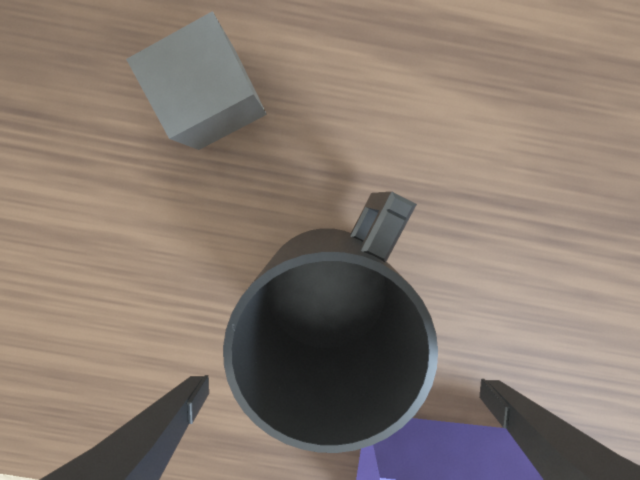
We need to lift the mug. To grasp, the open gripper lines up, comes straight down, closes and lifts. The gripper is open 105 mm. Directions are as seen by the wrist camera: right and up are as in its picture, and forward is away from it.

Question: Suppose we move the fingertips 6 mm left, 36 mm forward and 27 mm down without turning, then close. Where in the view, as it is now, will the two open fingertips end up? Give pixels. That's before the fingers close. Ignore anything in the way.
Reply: [224, 402] and [430, 404]

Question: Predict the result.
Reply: A finger catches its edge, and pushes it aside.
